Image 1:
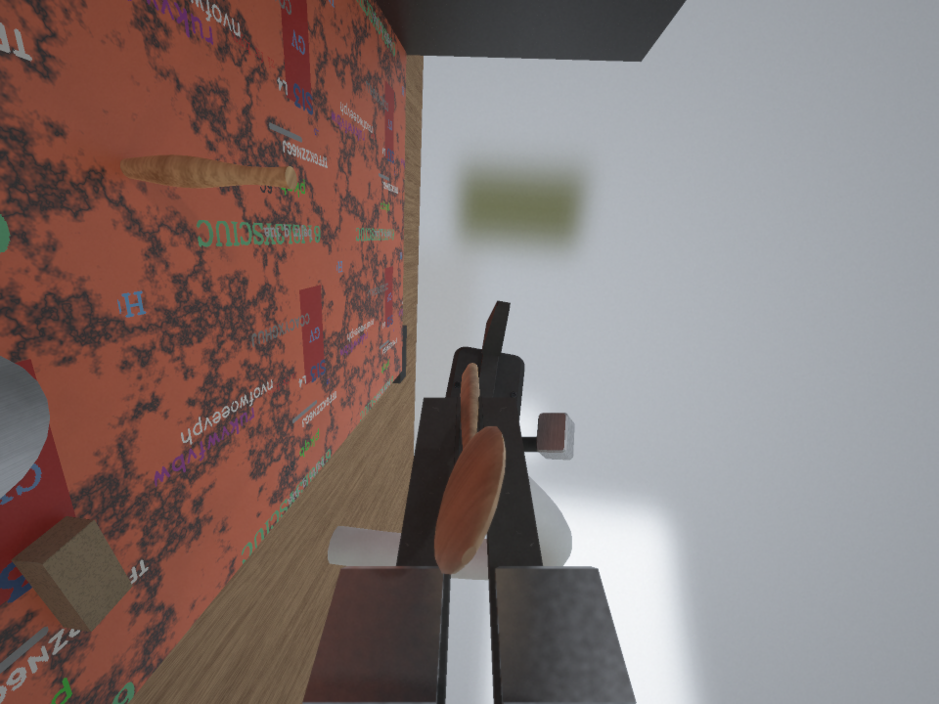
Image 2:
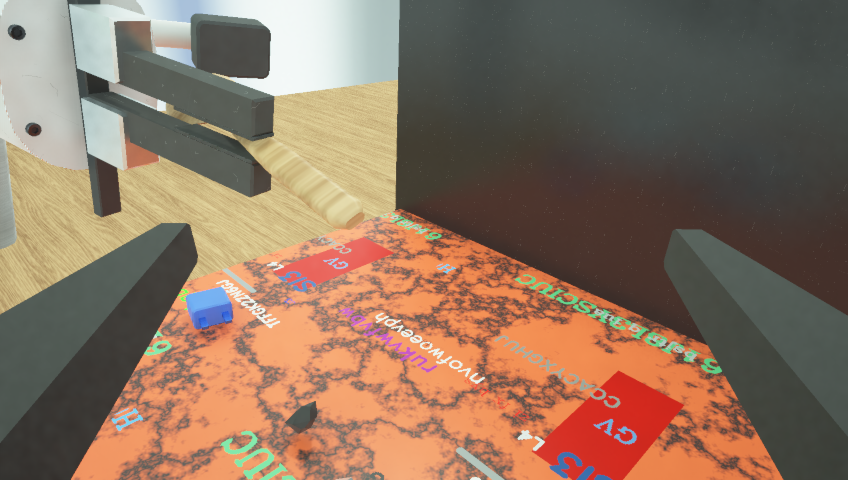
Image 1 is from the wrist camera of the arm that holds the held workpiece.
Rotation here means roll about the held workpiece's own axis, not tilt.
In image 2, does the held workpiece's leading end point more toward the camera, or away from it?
toward
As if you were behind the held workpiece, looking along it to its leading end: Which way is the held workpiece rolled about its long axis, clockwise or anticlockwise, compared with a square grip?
clockwise
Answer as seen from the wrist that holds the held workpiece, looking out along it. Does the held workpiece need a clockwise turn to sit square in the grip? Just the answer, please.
no
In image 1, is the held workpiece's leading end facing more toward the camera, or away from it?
away
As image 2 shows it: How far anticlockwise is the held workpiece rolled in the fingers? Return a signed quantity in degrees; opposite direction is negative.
31
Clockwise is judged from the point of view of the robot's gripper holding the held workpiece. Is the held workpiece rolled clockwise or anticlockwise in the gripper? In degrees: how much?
31° clockwise
